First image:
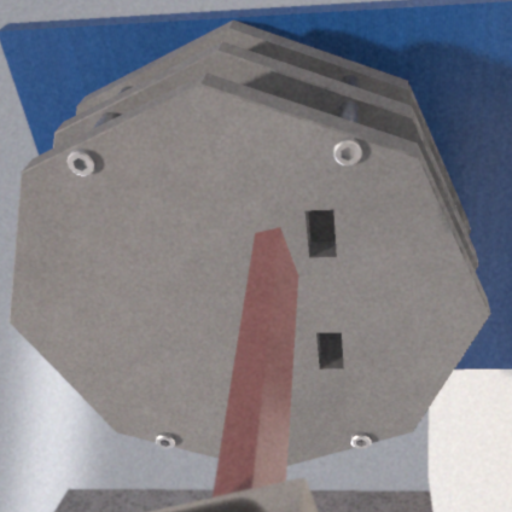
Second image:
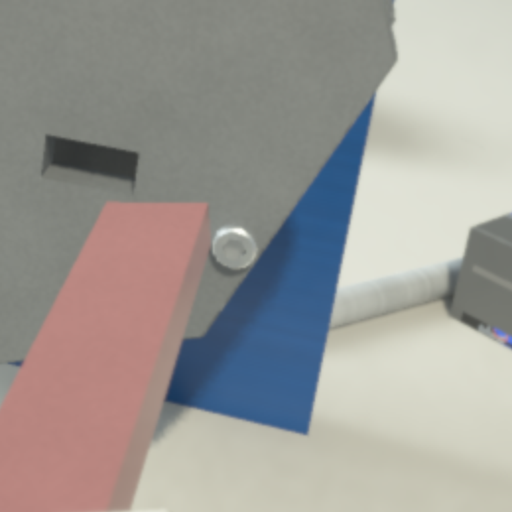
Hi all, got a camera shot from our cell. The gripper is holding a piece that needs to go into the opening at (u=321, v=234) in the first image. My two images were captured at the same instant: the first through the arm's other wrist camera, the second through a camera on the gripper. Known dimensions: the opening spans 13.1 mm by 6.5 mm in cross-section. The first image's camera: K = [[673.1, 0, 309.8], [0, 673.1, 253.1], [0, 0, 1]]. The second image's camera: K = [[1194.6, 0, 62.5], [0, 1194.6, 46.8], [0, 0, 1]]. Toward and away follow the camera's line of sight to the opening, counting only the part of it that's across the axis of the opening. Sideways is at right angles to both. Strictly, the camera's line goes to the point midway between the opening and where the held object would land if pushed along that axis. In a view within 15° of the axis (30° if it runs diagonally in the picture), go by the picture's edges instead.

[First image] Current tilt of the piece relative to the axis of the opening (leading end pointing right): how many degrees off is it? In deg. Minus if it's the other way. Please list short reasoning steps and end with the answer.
Leading end at [277, 253]
50 mm back along its center line: [252, 480]
If it were straight, that would be at [238, 480]
The difference has a component of 14.3 px right
At about 7.85 px/mm, that's 14.3 / 7.85 = 1.8 mm
Its back end leans asin(1.8 / 50) = 2° that way, so its leading end points left
Final answer: -2
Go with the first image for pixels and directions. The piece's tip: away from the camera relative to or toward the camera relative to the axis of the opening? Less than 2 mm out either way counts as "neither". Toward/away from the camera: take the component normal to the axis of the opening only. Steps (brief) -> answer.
The first image: leading end at [277, 253], opening at [321, 234]
The second image: leading end at [159, 221], opening at [89, 165]
Let g be the gap along the axis, d the offset away from the first image's camera, and s the offset to the right in the first image
s ≈ -8.5 mm
In the first image it looks 4.2 mm out along the axis: 0.56 g + 0.83 d + 0.04 s = 4.2
In the second image it looks 9.9 mm across the axis (right is positive): -0.98 d + 0.22 s = 9.9
Solving: g = 25.9 mm, d = -12.0 mm
Final answer: Toward
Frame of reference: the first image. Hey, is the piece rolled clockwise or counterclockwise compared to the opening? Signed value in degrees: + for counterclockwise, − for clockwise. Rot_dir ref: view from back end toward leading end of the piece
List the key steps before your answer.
Across its leading end, its midline runs from [267, 255] to [287, 251]
Matched to the opening, that would run from [266, 253] to [288, 252]
So it's rolled about 12° counterclockwise
Final answer: +12
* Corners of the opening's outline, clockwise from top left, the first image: [304, 210], [333, 209], [336, 257], [309, 257]
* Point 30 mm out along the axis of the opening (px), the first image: [314, 320]
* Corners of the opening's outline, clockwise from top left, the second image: [45, 134], [139, 152], [133, 196], [40, 177]
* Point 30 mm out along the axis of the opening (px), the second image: [29, 260]
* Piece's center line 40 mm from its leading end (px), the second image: [72, 434]
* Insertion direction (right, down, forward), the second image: [0.25, -0.26, 0.93]
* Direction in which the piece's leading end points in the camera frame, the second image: [0.25, -0.30, 0.92]
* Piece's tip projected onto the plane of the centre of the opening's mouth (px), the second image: [192, 142]
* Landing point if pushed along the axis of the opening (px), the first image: [289, 184]
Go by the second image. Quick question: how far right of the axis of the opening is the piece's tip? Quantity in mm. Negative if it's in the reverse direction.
+10.7
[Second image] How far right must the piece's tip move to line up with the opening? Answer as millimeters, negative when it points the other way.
-10.7
